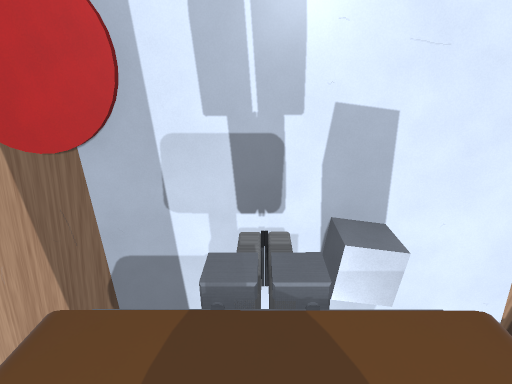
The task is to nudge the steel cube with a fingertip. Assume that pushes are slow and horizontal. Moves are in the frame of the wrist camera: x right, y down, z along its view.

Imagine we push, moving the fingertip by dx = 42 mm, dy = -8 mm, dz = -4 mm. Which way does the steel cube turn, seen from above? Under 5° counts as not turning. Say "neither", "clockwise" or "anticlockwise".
clockwise

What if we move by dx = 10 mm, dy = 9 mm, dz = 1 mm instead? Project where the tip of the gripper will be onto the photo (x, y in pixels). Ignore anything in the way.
[281, 264]

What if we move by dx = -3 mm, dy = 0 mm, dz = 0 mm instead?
[258, 248]

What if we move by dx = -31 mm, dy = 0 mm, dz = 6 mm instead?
[210, 246]
